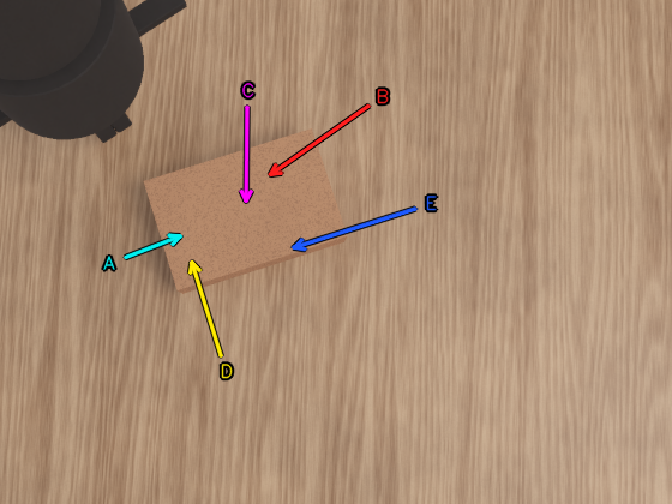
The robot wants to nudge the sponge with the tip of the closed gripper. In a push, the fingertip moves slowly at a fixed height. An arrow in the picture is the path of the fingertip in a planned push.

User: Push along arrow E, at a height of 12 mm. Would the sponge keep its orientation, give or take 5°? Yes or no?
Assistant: No
